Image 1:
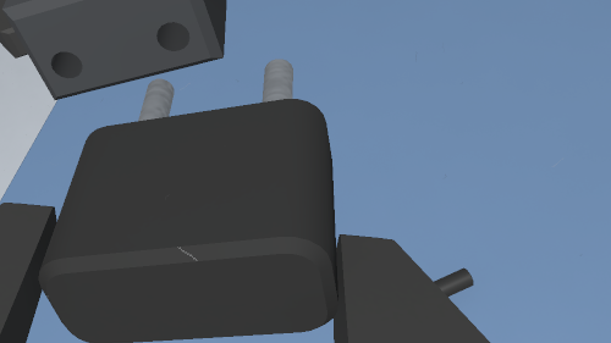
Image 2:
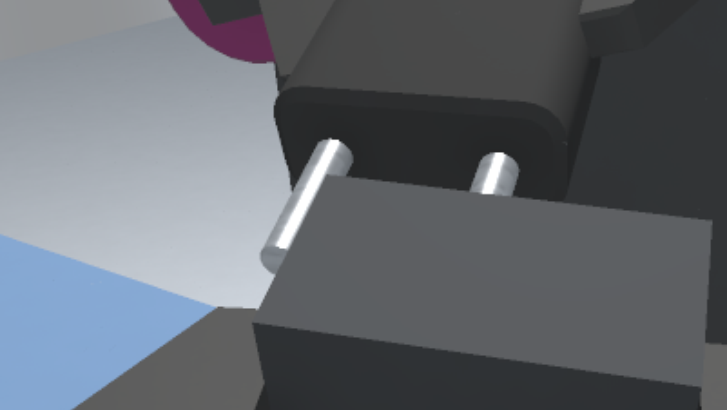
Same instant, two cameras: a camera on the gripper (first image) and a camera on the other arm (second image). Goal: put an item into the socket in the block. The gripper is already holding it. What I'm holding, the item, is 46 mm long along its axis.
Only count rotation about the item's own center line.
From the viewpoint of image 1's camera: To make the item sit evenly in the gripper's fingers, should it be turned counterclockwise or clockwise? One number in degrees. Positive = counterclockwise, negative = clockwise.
-16
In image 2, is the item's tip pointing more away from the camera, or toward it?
Toward
